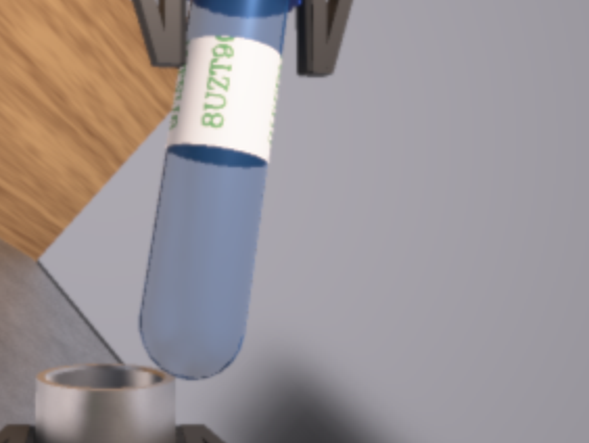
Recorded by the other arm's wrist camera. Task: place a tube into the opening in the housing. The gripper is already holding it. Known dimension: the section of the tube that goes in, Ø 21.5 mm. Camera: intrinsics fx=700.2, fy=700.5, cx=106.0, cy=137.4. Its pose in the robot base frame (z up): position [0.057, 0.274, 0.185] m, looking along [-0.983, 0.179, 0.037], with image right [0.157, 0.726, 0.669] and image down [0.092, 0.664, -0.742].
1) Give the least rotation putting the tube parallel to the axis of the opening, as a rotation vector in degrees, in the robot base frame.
[10, -1, 3]
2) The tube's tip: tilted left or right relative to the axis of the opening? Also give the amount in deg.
Left, 9.6°
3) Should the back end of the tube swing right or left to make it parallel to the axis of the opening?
Left
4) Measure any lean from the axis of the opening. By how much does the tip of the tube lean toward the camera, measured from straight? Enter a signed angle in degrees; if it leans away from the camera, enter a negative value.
3.3°
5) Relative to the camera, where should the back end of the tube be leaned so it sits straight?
Toward the camera
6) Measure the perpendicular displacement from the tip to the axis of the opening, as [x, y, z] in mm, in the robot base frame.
[-8.1, -9.8, -10.8]
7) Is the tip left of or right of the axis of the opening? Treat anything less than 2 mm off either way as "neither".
Right
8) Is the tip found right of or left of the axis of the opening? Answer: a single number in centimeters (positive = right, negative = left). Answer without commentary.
1.59
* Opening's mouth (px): (105, 375)
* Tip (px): (183, 378)
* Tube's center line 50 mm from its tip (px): (219, 136)
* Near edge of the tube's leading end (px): (184, 379)
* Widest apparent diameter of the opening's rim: 115 px
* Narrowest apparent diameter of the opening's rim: 22 px
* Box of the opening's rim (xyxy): [48, 365, 163, 387]
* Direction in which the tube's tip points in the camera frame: [-0.17, 0.97, -0.19]
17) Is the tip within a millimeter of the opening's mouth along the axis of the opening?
Yes
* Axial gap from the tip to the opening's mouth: 0.07 cm
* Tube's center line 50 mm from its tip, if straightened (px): (180, 131)
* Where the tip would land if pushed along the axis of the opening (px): (183, 381)
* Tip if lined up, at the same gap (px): (105, 372)
